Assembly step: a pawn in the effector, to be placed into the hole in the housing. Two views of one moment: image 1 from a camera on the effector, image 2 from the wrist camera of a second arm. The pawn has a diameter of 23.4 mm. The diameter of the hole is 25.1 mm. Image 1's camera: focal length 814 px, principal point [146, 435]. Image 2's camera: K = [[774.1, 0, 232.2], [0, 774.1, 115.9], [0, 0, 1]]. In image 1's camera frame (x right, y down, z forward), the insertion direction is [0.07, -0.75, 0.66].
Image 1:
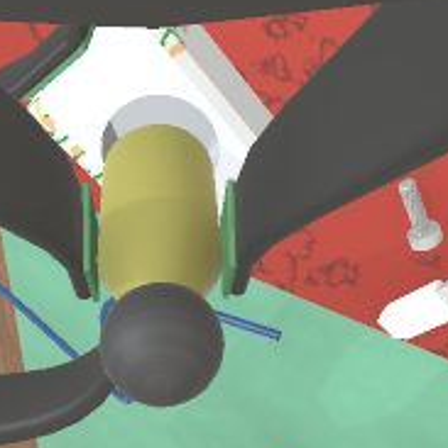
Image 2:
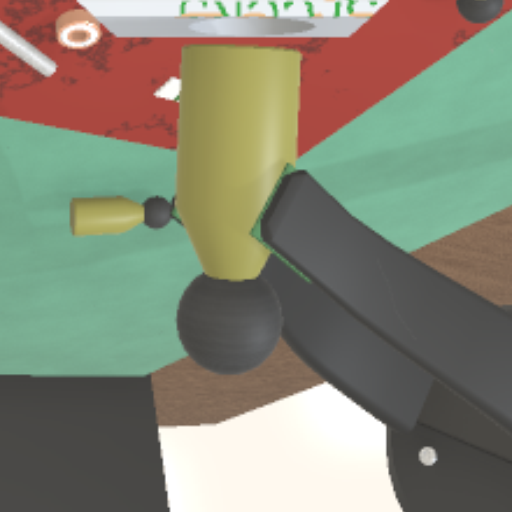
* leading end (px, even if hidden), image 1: [158, 175]
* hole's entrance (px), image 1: [159, 152]
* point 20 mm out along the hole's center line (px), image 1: [153, 204]
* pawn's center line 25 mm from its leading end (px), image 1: [159, 245]
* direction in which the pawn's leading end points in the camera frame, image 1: [0.00, -0.75, 0.66]
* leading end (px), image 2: [241, 48]
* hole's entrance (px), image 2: [251, 27]
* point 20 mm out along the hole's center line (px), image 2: [251, 128]
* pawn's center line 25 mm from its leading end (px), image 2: [235, 176]
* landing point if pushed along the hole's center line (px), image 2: [241, 25]
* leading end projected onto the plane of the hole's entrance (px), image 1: [159, 163]
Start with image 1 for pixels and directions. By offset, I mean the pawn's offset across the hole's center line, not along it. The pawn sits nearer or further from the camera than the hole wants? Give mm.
Further, 2.8 mm.
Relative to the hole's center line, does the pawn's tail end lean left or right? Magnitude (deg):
4° right
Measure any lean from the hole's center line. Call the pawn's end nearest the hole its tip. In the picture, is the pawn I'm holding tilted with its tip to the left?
Yes
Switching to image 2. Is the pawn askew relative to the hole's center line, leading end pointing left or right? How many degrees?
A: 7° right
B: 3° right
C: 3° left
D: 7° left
B
